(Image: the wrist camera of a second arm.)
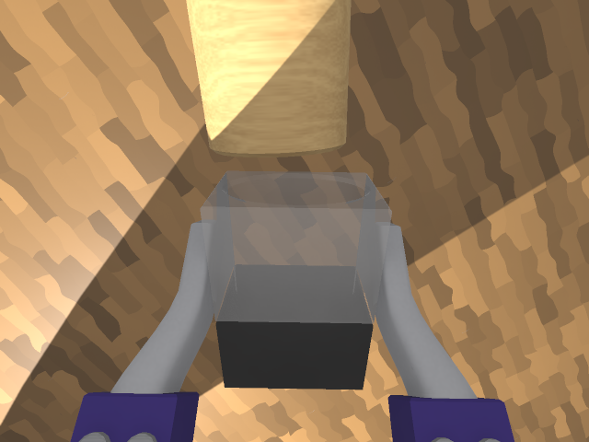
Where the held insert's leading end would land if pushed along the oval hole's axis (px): [278, 180]
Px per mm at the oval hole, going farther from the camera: 1.4
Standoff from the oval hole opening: 8 mm
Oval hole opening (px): [296, 187]
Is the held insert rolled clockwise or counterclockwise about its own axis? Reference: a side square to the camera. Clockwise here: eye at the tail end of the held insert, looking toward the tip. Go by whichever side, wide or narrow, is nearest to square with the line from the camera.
Clockwise
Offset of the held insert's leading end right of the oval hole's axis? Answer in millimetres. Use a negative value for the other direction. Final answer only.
-4
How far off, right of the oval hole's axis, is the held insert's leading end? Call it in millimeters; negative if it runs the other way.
-4
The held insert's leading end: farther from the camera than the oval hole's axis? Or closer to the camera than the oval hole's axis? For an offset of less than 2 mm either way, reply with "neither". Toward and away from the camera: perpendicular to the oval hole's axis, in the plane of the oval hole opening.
Farther
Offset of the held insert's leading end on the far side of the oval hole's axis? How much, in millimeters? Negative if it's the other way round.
5
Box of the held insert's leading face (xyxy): [215, 140, 340, 157]
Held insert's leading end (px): [278, 148]
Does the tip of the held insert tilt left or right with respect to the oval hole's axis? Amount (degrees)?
3° right
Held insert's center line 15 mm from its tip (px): [273, 80]
